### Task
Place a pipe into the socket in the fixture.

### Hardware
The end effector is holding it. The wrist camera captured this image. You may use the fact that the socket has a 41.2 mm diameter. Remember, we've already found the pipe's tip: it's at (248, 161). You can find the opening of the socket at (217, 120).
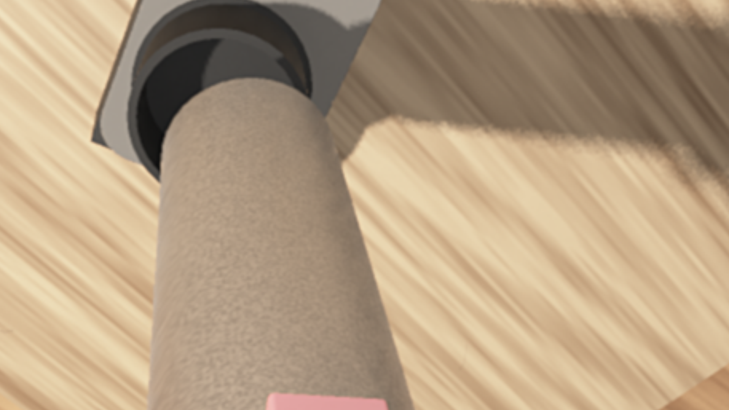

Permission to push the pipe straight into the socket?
Not yet. Swing the pipe's back end 4° left and 4° towards the camera, pivoting on its leading end. Shift the pipe 0.008 m left. Then push it straight in.
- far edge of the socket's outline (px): (213, 196)
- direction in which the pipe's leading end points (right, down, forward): [0.00, -0.52, 0.85]
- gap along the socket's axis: 0.026 m
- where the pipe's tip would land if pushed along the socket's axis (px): (249, 124)
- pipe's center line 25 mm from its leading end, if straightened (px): (247, 204)
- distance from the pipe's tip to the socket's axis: 0.008 m
